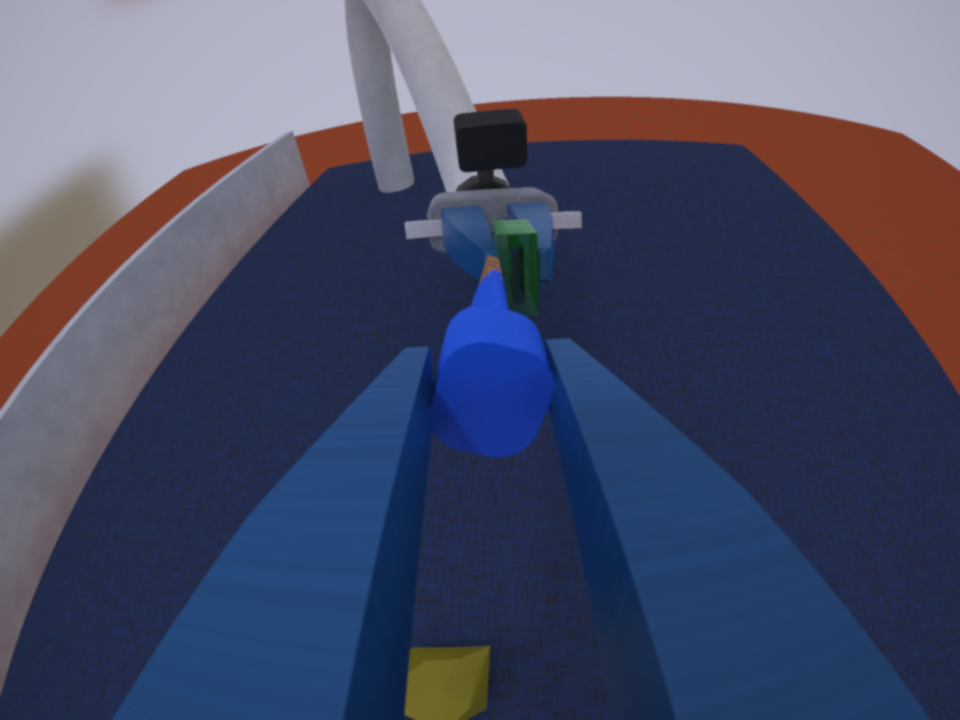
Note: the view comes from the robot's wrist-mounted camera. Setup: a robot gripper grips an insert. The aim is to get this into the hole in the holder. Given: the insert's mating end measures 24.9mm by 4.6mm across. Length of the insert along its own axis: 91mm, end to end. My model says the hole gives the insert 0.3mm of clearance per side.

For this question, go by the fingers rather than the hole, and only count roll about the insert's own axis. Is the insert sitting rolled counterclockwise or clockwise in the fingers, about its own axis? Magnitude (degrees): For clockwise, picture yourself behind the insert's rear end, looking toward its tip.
Clockwise, 19°

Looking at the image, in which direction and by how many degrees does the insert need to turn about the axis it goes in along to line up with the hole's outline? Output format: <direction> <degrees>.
counterclockwise 19

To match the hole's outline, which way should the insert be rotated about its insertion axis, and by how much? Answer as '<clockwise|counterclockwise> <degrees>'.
counterclockwise 19
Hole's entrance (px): [518, 276]
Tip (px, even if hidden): [484, 284]
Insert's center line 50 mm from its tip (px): [487, 332]
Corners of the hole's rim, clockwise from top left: [511, 247], [523, 247], [525, 303], [513, 304]
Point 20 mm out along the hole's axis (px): [523, 289]
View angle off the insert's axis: 17°
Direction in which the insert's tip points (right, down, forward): [-0.01, -0.45, 0.90]
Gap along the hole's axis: 11.2 mm
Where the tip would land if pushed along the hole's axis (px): [484, 276]
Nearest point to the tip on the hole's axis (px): [521, 283]
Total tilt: 0°
